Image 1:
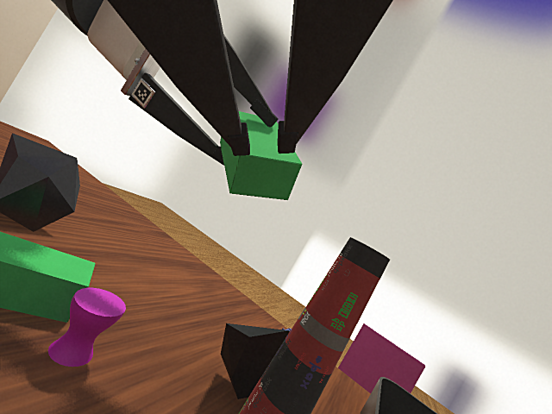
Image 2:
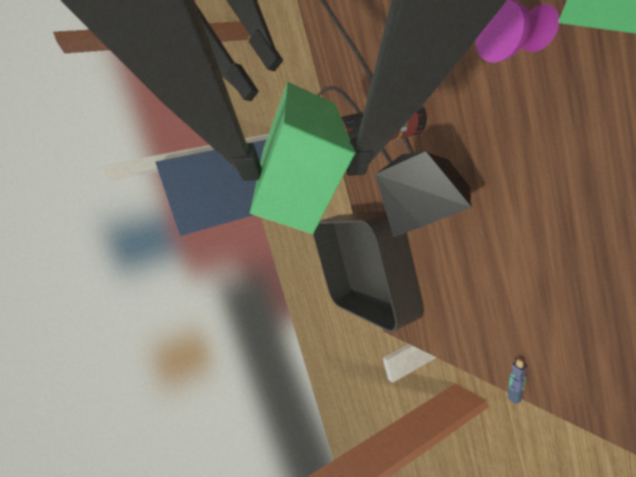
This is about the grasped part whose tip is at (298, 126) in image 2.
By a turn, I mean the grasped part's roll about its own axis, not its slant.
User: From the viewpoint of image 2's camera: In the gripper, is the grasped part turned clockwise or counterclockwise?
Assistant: Clockwise
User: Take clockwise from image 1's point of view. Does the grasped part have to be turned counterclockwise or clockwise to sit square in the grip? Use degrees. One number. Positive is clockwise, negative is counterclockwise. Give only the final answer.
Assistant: 25
